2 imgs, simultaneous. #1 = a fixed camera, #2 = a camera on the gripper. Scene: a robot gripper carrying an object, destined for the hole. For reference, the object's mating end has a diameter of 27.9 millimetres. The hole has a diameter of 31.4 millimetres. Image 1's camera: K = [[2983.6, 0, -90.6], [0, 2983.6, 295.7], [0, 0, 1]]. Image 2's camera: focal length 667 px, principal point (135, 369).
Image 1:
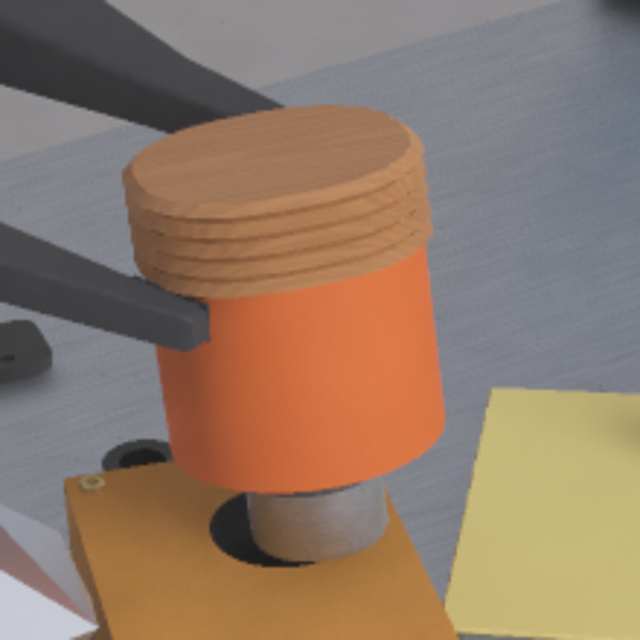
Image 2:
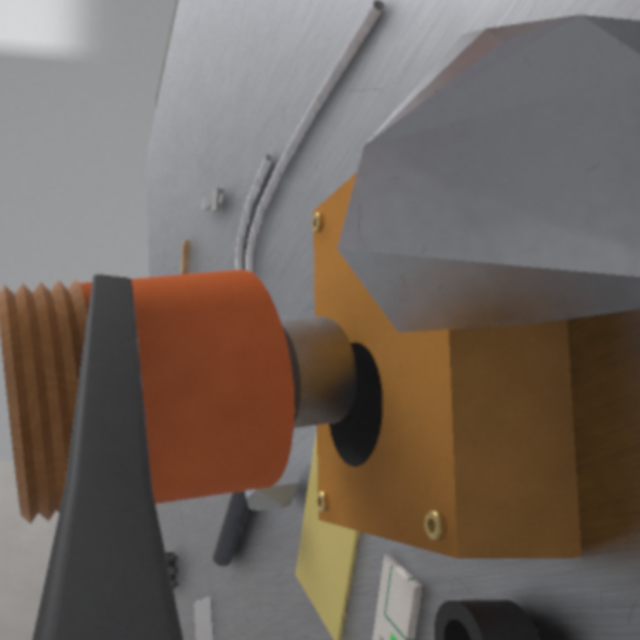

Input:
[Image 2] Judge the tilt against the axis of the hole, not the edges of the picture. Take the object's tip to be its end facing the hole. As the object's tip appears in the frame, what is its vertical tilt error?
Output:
Tip tilted up
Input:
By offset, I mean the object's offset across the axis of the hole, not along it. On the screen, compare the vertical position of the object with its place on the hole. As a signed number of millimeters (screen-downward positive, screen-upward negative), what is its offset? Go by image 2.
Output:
-8.8 mm
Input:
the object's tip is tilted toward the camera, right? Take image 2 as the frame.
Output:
no
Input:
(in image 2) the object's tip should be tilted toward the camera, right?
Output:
yes
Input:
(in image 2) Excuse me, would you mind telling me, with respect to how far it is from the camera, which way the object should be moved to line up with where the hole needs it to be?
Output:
Nearer the camera
